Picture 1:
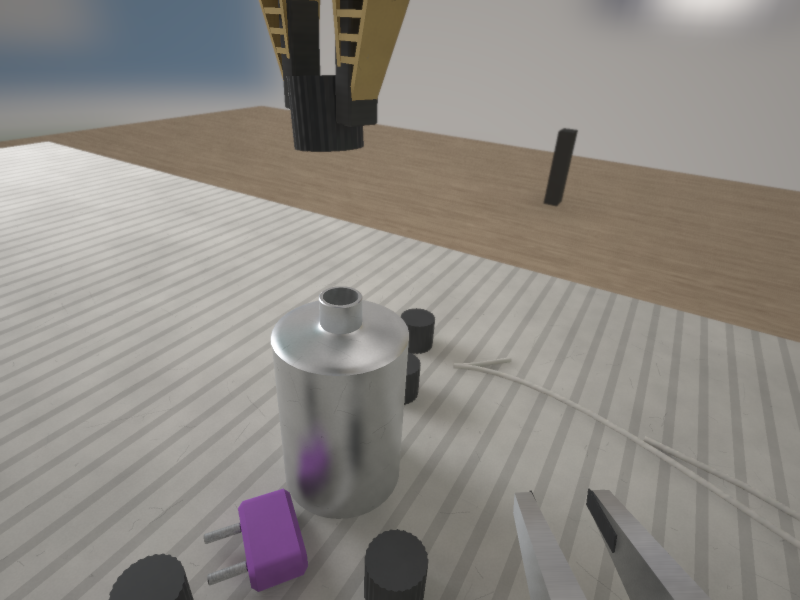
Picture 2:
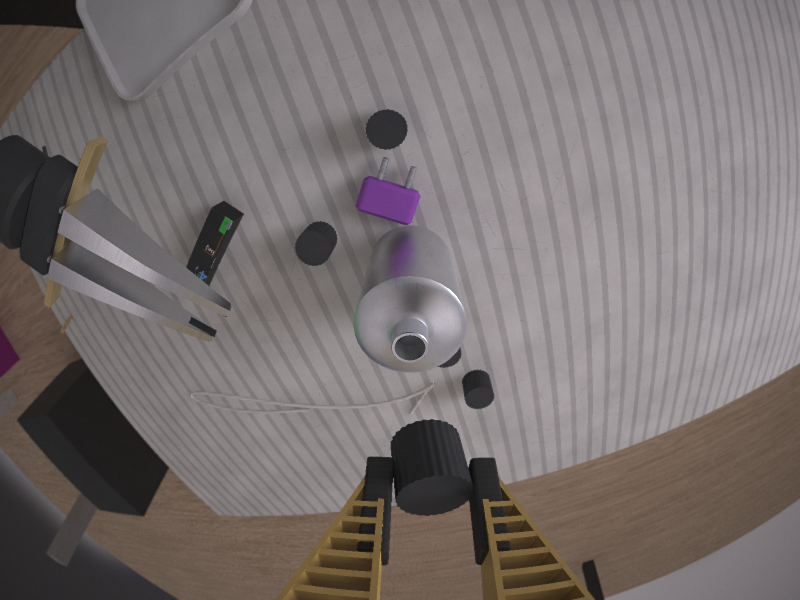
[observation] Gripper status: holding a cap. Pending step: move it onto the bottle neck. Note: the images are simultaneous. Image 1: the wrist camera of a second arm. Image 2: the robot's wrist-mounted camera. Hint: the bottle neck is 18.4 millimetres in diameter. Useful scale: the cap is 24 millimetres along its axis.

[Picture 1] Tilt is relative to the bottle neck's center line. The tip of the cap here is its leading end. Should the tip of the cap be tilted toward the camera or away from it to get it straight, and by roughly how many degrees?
Away from the camera, 6°
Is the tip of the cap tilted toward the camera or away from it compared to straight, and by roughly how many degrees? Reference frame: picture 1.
Toward the camera, 6°
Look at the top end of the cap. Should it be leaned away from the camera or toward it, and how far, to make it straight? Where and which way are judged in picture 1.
Toward the camera, 6 degrees
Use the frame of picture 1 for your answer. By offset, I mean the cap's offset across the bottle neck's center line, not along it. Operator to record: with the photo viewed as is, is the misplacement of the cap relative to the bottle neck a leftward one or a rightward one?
Leftward
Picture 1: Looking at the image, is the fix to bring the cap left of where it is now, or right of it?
The fix is to bring it right.
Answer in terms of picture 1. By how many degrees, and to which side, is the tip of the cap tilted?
3° to the right
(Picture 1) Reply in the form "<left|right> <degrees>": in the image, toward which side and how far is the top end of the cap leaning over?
left 3
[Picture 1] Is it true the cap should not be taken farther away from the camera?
Yes
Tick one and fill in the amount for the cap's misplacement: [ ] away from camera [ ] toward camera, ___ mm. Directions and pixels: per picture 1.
Away from camera, 4.9 mm
